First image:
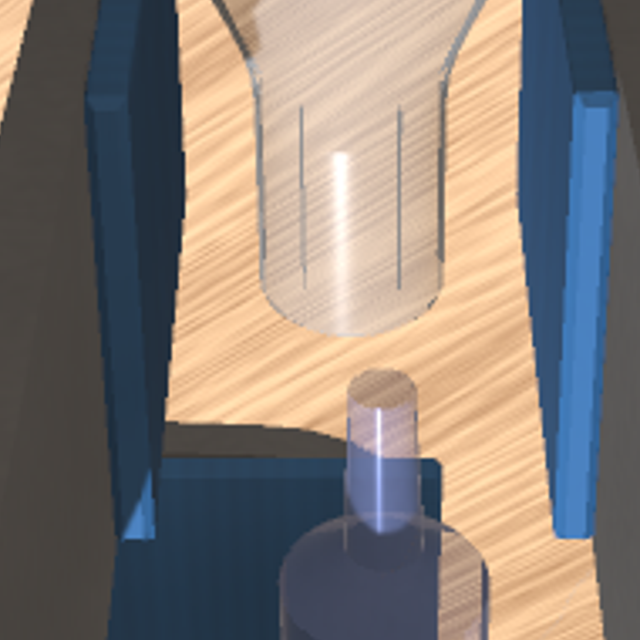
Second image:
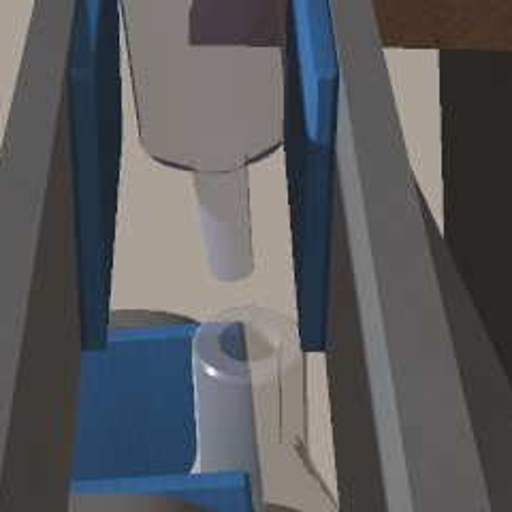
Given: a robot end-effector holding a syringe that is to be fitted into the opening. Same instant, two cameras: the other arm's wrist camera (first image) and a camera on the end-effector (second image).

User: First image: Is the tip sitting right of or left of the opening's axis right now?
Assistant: right
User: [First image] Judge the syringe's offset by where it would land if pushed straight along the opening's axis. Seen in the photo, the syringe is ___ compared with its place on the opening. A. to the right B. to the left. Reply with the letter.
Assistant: A
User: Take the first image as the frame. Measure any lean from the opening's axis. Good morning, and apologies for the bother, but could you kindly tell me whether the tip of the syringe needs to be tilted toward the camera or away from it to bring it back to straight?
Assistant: Toward
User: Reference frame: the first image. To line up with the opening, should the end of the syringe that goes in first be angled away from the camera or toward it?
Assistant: toward
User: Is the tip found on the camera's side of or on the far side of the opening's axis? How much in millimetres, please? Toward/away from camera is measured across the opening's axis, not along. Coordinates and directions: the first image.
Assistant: camera's side, 1.3 mm
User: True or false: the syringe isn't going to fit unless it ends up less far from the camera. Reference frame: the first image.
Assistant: False
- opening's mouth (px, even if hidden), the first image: (351, 281)
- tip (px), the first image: (382, 388)
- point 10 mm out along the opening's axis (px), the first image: (352, 412)
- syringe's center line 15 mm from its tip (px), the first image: (384, 582)
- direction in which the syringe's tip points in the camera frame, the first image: [-0.03, -0.86, -0.51]
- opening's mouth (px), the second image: (249, 341)
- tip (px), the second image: (231, 268)
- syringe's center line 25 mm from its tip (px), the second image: (203, 24)
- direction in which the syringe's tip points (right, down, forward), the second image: [0.12, 0.86, 0.49]
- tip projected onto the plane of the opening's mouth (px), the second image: (234, 328)
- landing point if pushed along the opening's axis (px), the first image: (382, 296)
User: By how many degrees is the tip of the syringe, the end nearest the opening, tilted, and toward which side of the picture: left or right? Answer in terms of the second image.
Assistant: 3° to the right
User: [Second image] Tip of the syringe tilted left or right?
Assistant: Right
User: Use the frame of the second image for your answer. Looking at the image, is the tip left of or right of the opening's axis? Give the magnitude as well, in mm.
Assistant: left, 1.3 mm
